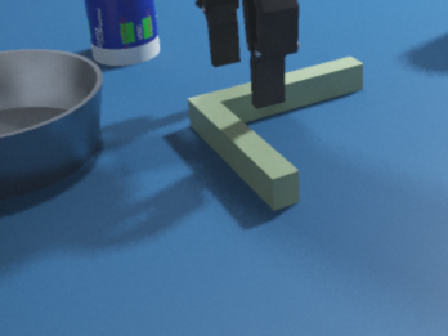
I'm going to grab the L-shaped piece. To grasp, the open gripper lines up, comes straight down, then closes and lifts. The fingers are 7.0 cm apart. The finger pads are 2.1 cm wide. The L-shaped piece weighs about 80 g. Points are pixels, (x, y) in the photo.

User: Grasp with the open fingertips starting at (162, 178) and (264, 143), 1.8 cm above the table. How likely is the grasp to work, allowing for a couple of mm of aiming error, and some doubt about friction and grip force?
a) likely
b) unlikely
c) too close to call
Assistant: c
